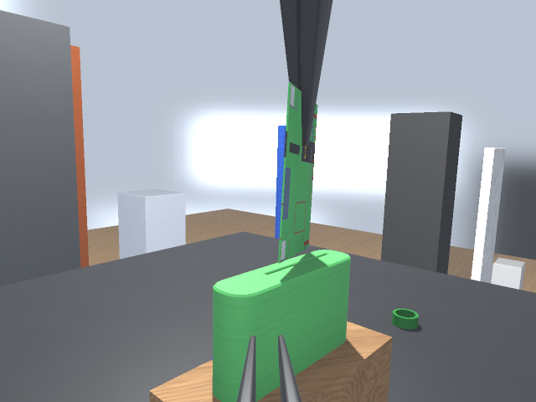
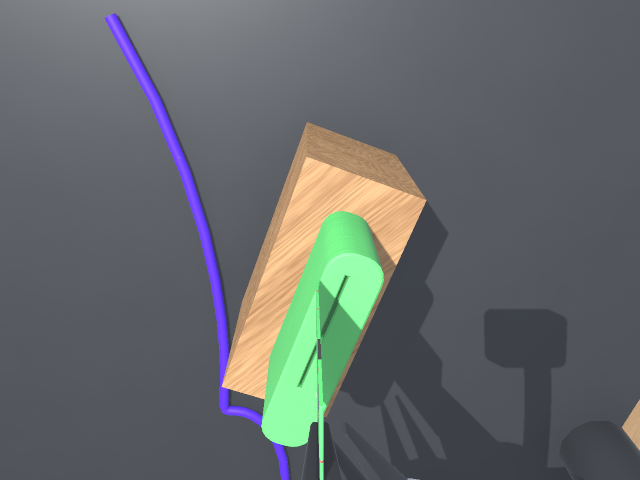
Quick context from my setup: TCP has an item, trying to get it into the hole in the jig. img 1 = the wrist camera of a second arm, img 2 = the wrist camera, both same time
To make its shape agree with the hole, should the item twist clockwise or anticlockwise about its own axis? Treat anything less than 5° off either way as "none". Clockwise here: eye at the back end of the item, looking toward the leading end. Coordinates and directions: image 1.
clockwise
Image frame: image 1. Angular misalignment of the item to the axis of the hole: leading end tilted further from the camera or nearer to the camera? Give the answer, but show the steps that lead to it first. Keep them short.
If it were straight, the item would be seen about 74° from end-on
It's seen about 79° from end-on
Its back end leans 79 - 74 = 5° further from the camera, so its leading end points nearer to the camera
Answer: nearer
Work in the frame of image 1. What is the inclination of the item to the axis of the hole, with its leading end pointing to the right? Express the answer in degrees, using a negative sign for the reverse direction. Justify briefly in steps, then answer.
Leading end at (295, 254)
50 mm back along its center line: (300, 162)
If it were straight, that would be at (298, 162)
The difference has a component of 2.2 px to the right
At about 1.89 px/mm, that's 2.2 / 1.89 = 1.2 mm
Its back end leans asin(1.2 / 50) = 1° that way, so its leading end points to the left
Answer: -1
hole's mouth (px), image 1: (299, 262)
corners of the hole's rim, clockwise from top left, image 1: (265, 273), (325, 253), (327, 253), (267, 274)
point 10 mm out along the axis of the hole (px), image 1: (299, 244)
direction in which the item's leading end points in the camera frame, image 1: [-0.06, 1.00, 0.06]
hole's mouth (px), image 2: (322, 334)
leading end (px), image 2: (317, 343)
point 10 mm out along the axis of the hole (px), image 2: (323, 348)
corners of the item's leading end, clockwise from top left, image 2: (315, 282), (318, 282), (318, 400), (316, 400)
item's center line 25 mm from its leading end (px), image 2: (318, 375)
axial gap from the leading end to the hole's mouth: 4.5 mm
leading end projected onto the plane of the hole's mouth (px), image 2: (317, 337)
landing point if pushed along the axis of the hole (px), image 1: (294, 262)
